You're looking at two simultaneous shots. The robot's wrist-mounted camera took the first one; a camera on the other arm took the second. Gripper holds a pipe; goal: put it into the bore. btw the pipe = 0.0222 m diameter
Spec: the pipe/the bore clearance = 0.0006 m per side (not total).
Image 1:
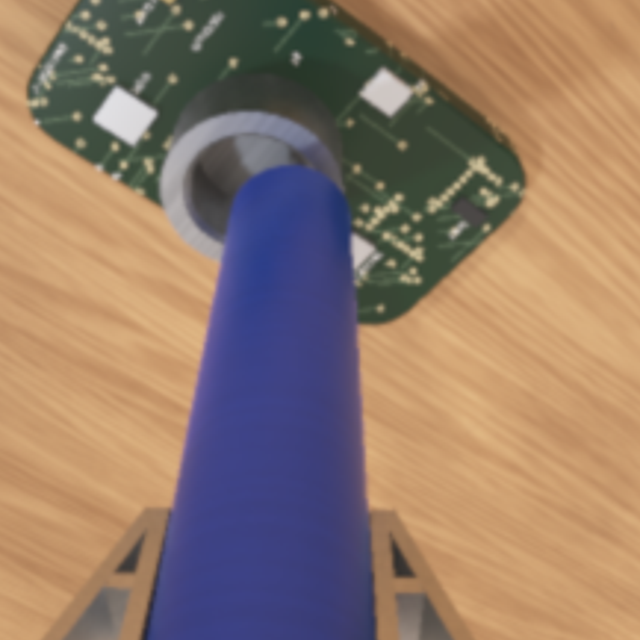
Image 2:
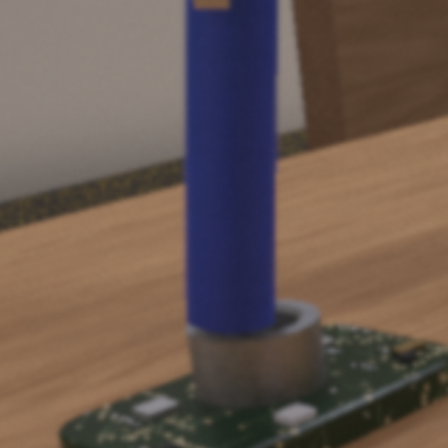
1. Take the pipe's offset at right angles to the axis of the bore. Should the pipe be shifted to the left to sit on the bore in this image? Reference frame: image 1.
Yes

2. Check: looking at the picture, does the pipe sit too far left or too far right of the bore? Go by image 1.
Too far right

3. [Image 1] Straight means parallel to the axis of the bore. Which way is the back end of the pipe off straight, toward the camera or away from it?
Toward the camera, by 7.6°.

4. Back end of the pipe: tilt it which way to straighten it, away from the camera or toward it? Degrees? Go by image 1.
Away from the camera, 7.6°

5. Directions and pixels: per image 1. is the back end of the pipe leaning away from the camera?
no

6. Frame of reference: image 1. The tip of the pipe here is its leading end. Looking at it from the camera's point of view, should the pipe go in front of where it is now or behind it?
front

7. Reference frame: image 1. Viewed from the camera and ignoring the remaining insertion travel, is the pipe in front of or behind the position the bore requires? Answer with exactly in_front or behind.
behind

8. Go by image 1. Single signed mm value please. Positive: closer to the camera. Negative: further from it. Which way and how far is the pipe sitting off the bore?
-3
